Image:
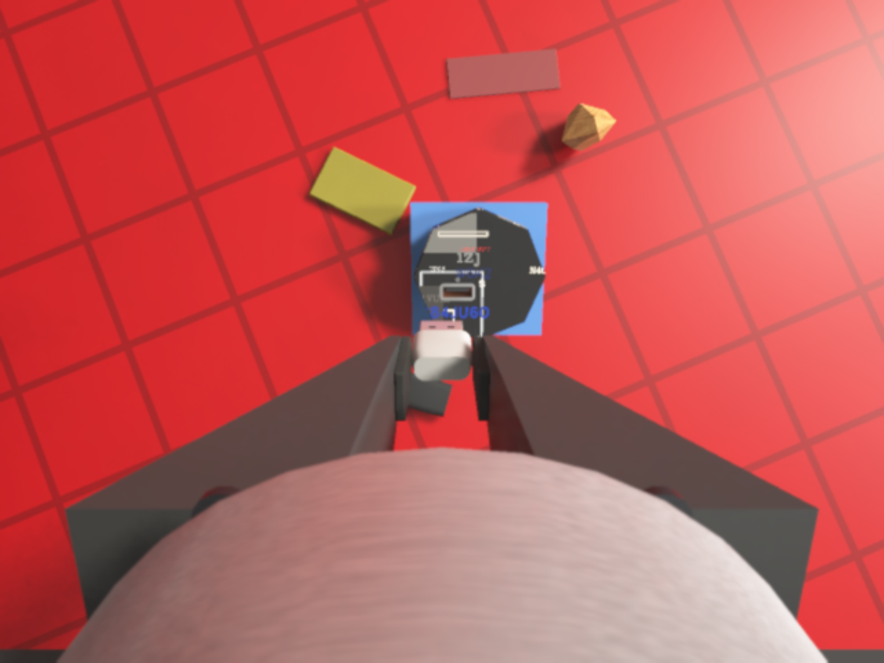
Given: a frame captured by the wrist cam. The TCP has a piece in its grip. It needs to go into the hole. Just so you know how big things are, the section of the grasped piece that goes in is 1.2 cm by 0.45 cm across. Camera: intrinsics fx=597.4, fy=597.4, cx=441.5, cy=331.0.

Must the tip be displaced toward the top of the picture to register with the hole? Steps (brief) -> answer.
Tip at (441, 328), hole at (457, 292)
Gap along the axis ≈ 75.0 mm
Pushed straight in, it lands at (441, 278)
Its miss has a component of 13.9 px toward the top of the picture
Scale that way ≈ 2.37 px/mm
Offset = 13.9 / 2.37 = 5.9 mm
=> no
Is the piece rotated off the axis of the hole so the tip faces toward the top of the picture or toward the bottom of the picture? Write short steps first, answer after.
Tip at (441, 328)
30 mm back along its center line: (442, 366)
If it were straight, that would be at (441, 362)
The difference has a component of 4.5 px toward the bottom of the picture
At about 3.87 px/mm, that's 4.5 / 3.87 = 1.2 mm
Its rear end leans asin(1.2 / 30) = 2° that way, so its tip points toward the top of the picture
=> up
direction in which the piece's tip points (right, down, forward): [-0.01, -0.32, 0.95]
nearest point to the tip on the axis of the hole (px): (463, 347)
